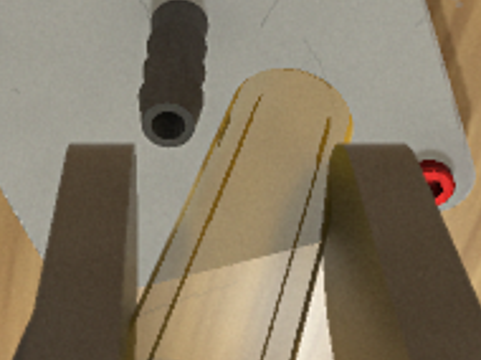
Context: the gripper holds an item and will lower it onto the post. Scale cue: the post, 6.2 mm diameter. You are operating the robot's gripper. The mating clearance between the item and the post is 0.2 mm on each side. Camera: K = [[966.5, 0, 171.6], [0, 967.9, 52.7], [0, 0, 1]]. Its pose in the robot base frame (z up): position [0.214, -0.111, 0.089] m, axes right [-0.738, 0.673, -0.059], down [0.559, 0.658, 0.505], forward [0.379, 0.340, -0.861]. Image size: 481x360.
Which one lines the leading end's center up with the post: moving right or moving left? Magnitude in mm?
left, 11 mm
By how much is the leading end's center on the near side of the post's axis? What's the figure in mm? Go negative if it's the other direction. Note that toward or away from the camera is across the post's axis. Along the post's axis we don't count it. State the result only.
3
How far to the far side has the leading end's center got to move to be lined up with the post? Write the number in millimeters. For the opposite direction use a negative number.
3
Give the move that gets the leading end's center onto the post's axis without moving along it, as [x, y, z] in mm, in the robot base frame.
[10.2, -4.4, 0.0]
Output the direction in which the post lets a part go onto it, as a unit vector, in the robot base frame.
[0.00, 0.00, -1.00]
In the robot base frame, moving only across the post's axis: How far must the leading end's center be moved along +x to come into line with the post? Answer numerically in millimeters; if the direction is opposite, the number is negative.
10
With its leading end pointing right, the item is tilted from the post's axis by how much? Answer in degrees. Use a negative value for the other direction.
14
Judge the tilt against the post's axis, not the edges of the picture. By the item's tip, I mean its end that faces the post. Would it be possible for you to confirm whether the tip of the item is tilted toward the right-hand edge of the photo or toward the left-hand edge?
It is tilted toward the right-hand edge.
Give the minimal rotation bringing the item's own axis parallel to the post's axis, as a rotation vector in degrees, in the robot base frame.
[-9, -10, 0]
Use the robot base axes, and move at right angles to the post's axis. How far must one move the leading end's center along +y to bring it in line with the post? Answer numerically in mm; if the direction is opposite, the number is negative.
-4
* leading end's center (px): (291, 120)
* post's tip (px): (168, 125)
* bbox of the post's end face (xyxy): [141, 103, 195, 147]
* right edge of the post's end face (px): (195, 126)
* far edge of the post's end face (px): (168, 147)
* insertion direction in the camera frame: [0.06, -0.51, 0.86]
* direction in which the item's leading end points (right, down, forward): [0.29, -0.49, 0.82]
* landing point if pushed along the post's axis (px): (289, 95)
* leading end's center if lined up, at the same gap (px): (165, 150)
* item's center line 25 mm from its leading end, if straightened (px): (310, 350)
